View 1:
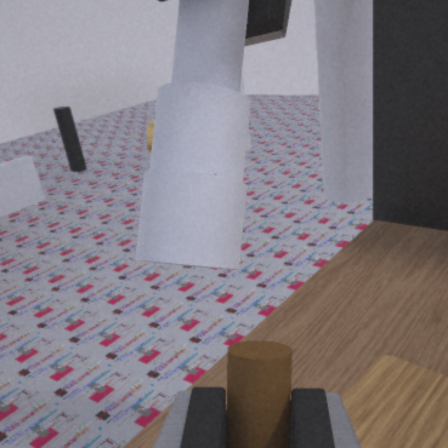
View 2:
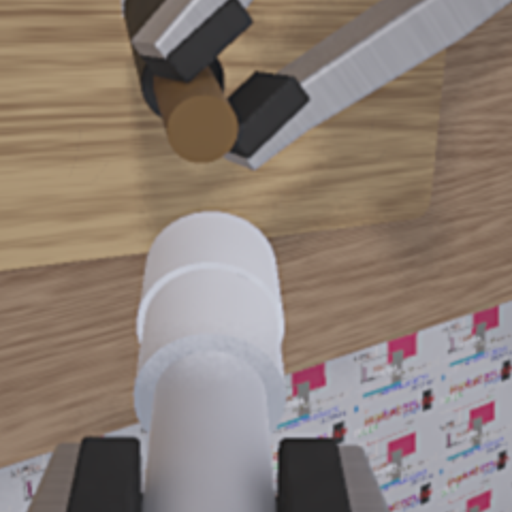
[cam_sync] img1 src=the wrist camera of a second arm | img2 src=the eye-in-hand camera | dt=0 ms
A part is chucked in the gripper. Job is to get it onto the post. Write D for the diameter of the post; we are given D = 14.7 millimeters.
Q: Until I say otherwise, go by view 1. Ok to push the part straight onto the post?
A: Not yet. Tilt the part's rear end 5.0° to the left and 6.3° toward the viewer, pivoting on its leading end. Move the part 17.4 mm to the right and 15.9 mm toward the viewer. Then push it straight on.
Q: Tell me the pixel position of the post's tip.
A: (259, 349)
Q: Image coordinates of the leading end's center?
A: (187, 265)
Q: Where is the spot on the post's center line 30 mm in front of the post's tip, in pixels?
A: (262, 217)
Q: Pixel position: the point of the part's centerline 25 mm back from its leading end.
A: (197, 166)
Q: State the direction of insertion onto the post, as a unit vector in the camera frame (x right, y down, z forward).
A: [-0.02, 0.99, 0.11]
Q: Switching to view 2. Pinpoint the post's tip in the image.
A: (202, 130)
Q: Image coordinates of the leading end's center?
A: (210, 270)
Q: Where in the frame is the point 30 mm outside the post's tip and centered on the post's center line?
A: (224, 183)
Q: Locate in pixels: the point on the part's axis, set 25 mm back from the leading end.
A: (210, 338)
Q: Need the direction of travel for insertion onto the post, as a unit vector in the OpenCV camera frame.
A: [-0.14, -0.38, 0.92]
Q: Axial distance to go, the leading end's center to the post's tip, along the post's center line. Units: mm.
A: 17.1 mm
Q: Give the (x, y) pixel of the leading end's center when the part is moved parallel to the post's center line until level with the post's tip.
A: (200, 234)
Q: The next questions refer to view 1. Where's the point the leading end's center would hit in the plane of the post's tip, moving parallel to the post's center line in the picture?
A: (187, 331)
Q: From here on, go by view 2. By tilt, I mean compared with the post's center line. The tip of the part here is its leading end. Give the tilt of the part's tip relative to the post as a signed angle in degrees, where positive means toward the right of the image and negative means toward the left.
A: +7.8°
